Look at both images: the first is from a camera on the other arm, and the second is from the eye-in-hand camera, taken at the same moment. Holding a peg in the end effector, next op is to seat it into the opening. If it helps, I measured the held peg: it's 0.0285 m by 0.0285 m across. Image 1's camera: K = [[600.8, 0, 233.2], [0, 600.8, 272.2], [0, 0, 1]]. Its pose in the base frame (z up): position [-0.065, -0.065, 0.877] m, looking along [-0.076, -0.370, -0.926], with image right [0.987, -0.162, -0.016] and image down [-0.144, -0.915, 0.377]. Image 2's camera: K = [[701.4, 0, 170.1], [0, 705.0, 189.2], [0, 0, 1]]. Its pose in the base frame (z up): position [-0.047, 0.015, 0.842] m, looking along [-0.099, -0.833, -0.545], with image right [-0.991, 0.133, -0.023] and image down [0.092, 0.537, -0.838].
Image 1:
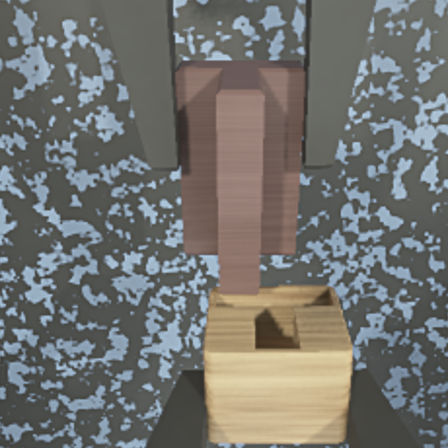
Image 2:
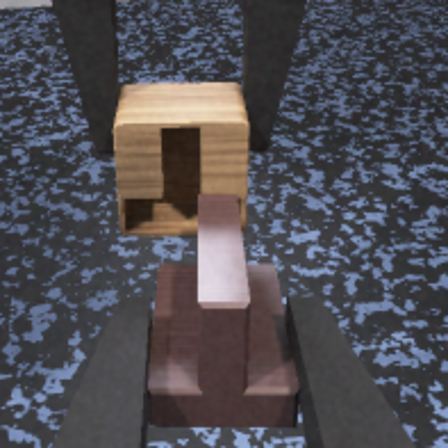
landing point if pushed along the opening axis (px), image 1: (239, 288)

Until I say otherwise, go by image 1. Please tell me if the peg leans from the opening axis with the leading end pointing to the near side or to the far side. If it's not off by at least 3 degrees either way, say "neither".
far side

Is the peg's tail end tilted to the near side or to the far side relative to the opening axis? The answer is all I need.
near side
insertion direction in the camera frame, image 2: [0.01, -0.50, 0.87]
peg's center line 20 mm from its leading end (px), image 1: (239, 192)
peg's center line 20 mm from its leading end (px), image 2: (219, 290)
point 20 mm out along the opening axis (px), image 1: (275, 236)
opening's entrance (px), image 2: (182, 182)

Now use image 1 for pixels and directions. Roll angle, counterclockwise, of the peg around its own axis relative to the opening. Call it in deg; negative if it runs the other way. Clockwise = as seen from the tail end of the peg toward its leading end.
0

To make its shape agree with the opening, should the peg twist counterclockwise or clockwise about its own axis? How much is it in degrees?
0 degrees

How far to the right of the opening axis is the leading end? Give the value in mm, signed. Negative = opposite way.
-8.5

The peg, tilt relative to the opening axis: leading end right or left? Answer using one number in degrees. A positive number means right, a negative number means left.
-1

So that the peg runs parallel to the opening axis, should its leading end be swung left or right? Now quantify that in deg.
1 degree right
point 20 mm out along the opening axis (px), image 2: (182, 227)
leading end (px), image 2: (216, 246)
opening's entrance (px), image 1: (274, 315)

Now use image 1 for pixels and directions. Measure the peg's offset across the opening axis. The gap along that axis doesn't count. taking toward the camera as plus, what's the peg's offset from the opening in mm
-14.3 mm

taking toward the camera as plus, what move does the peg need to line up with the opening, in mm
+14.3 mm
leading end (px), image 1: (239, 265)
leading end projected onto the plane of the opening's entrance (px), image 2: (215, 232)
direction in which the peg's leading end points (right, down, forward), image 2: [0.03, -0.41, 0.91]
